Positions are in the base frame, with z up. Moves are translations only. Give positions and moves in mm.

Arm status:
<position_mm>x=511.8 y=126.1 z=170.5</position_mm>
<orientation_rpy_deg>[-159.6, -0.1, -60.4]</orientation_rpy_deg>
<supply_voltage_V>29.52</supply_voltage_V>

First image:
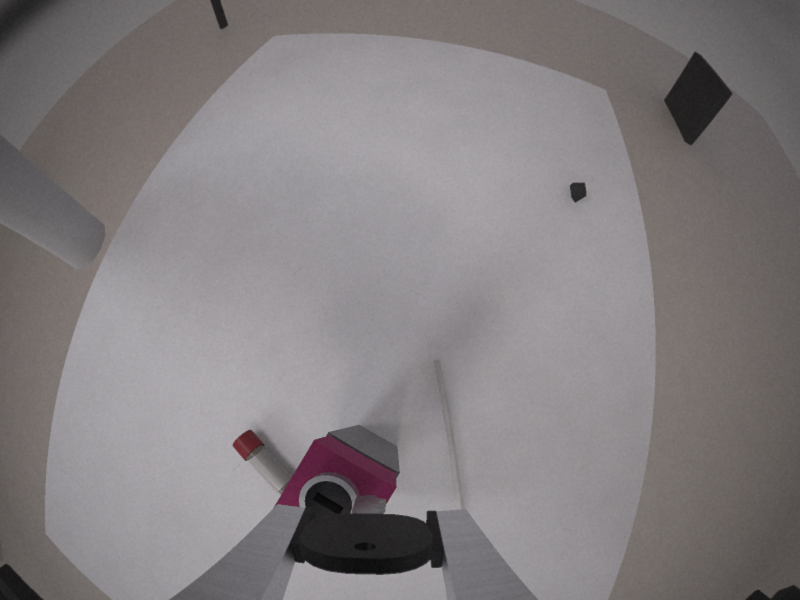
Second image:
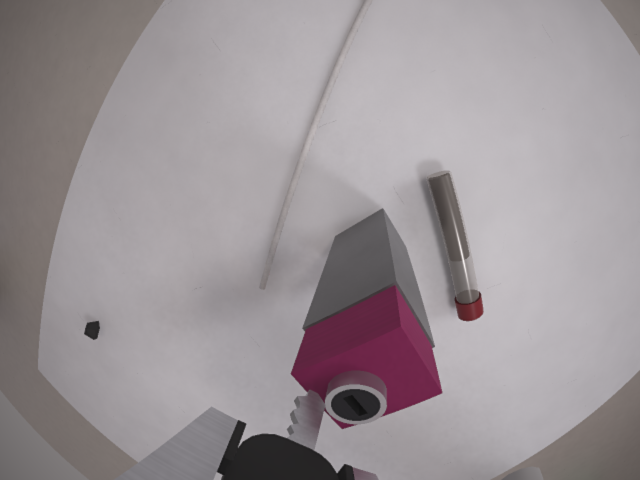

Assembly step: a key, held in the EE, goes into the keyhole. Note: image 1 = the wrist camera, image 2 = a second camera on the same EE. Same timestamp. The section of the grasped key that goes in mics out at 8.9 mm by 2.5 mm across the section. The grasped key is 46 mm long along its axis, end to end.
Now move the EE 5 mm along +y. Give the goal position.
x=511.8 y=131.1 z=170.5
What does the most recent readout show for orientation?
[-159.6, -0.1, -60.4]
